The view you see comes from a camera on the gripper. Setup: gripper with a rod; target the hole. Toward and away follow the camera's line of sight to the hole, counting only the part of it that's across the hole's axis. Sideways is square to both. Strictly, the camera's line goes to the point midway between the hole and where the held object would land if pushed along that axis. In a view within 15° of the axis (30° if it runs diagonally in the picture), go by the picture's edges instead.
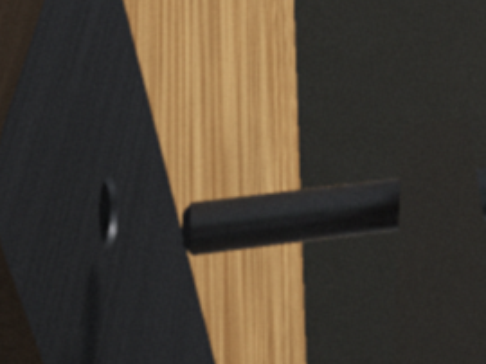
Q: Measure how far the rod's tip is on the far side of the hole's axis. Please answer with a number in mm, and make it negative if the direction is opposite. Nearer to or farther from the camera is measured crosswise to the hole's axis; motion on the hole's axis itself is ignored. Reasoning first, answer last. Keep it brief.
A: Tip at (182, 229), hole at (108, 212)
Gap along the axis ≈ 7.2 mm
Pushed straight in, it lands at (99, 239)
Its miss has a component of 9.0 px to the near side
Scale that way ≈ 3.1 px/mm
Offset = 9.0 / 3.1 = 2.9 mm
=> -2.9
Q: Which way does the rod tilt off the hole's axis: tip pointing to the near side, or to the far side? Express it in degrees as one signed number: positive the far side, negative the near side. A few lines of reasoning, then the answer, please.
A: Tip at (182, 229)
10 mm back along its center line: (299, 215)
If it were straight, that would be at (298, 217)
The difference has a component of 2.3 px to the far side
At about 1.46 px/mm, that's 2.3 / 1.46 = 1.6 mm
Its back end leans asin(1.6 / 10) = 9° that way, so its tip points to the near side
=> -9
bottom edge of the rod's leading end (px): (183, 247)
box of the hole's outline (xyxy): [100, 181, 116, 243]
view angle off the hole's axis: 75°
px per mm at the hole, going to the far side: 3.0
